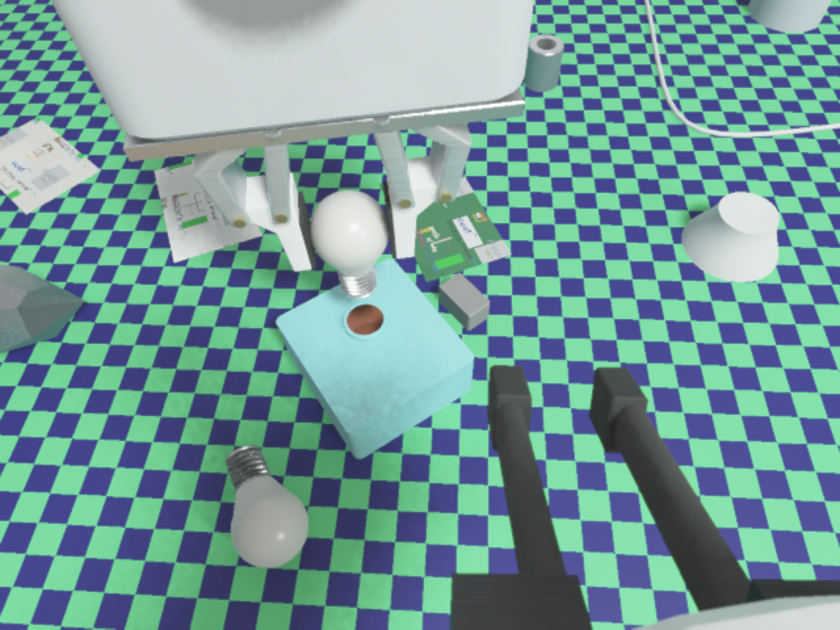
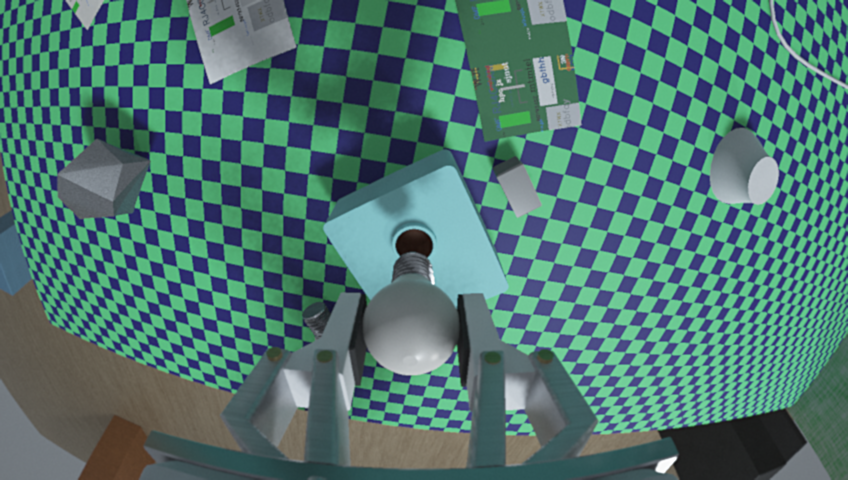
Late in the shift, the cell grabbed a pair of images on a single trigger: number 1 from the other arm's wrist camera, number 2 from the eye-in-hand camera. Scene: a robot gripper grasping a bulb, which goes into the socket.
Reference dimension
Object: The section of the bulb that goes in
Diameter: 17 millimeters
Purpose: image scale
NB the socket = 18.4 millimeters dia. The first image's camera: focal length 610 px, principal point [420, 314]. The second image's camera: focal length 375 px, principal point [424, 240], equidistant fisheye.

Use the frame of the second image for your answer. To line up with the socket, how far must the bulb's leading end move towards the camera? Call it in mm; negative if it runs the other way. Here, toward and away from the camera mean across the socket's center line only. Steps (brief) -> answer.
The second image: leading end at [412, 269], socket at [414, 246]
The first image: leading end at [359, 285], socket at [365, 319]
Let g be the gap along the axis, d the offset away from the second image's camera, and s the offset to the right in the second image
s ≈ -0.1 mm
In the second image it looks 9.6 mm out along the axis: 0.48 g + 0.88 d = 9.6
In the first image it looks 16.0 mm out along the axis: 0.57 g - 0.82 d - 0.1 s = 16.0
Solving: g = 24.5 mm, d = -2.5 mm
Answer: -2.5
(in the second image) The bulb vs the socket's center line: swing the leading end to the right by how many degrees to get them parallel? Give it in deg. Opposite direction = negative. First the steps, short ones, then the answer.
Leading end at [412, 269]
50 mm back along its center line: [410, 354]
If it were straight, that would be at [408, 355]
The difference has a component of 1.6 px to the right
At about 3.27 px/mm, that's 1.6 / 3.27 = 0.5 mm
Its back end leans asin(0.5 / 50) = 1° that way, so its leading end points to the left
Answer: 1
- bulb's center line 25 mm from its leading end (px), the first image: [352, 249]
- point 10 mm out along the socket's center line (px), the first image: [362, 307]
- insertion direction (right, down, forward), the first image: [0.03, 0.56, 0.83]
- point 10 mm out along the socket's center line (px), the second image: [413, 256]
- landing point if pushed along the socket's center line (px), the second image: [414, 241]
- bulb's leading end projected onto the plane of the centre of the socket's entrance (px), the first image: [364, 315]
